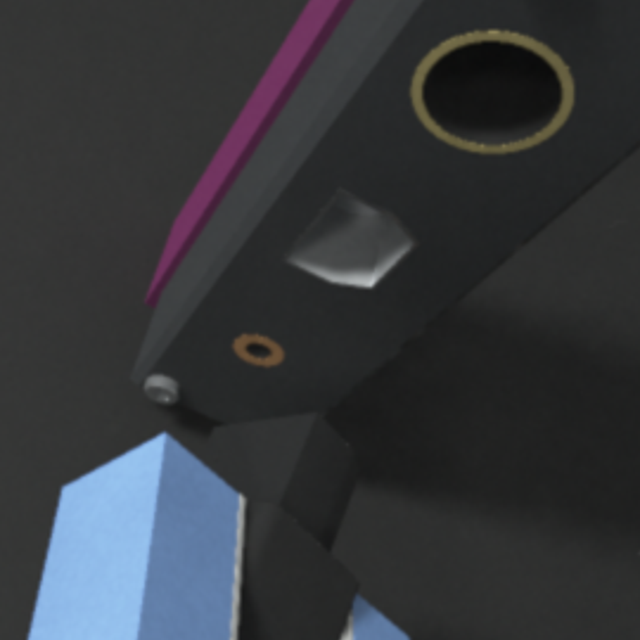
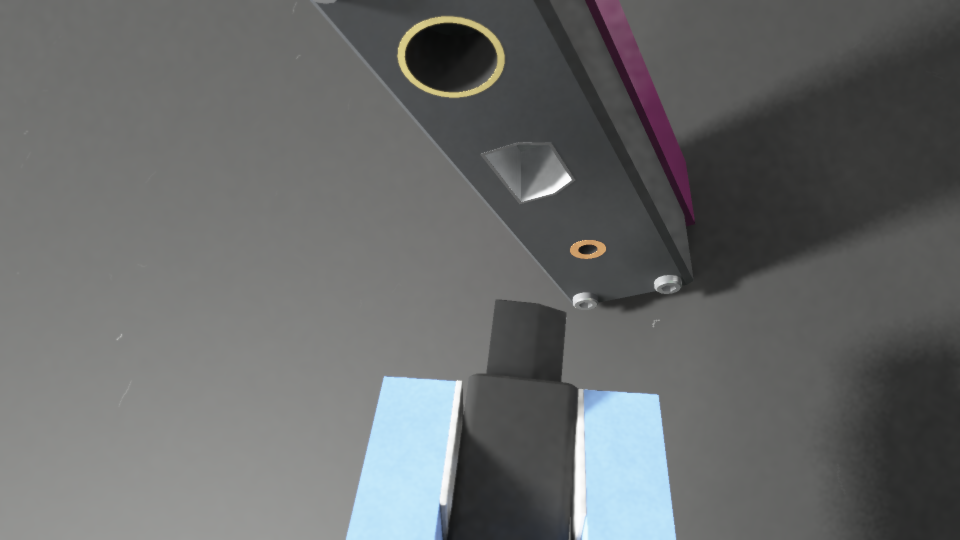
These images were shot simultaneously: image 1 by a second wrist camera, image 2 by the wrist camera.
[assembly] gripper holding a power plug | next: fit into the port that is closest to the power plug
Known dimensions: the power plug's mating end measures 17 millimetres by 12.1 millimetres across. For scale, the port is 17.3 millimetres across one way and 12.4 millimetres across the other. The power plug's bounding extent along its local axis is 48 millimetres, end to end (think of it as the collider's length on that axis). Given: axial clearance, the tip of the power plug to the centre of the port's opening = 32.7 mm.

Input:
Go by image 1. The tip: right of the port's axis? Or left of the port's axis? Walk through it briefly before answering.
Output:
Tip at (293, 448), port at (352, 247)
Gap along the axis ≈ 32.7 mm
Pushed straight in, it lands at (345, 245)
Its miss has a component of 7.7 px left
Scale that way ≈ 7.3 px/mm
Offset = 7.7 / 7.3 = 1.1 mm
Answer: Left
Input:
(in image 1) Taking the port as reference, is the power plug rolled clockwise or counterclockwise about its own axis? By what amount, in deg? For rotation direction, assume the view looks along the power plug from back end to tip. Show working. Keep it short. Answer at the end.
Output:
Across its tip, its midline runs from (264, 418) to (322, 476)
Matched to the port, that would run from (251, 423) to (335, 472)
So it's rolled about 26° clockwise
Answer: 26° clockwise
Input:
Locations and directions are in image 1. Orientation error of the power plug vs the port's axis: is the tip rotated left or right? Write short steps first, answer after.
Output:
Tip at (293, 448)
10 mm back along its center line: (264, 517)
If it were straight, that would be at (275, 521)
The difference has a component of 11.2 px left
At about 8.61 px/mm, that's 11.2 / 8.61 = 1.3 mm
Its back end leans asin(1.3 / 10) = 7° that way, so its tip points right
Answer: Right
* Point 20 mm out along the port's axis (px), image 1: (323, 365)
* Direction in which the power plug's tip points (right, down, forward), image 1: [0.39, -0.76, 0.51]
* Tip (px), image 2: (529, 320)
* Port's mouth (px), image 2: (531, 171)
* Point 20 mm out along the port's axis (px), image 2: (533, 257)
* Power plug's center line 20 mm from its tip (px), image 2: (518, 432)
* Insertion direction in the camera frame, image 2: [0.02, -0.87, 0.50]
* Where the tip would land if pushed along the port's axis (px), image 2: (527, 173)
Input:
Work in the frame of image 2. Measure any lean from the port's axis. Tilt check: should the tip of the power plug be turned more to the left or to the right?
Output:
left
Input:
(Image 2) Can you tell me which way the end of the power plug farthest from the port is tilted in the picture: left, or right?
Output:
Left
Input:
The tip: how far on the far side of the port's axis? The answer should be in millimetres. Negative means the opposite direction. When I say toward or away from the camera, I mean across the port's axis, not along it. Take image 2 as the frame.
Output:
0.7
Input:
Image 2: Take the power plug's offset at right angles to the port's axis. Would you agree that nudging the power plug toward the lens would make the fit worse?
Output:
No
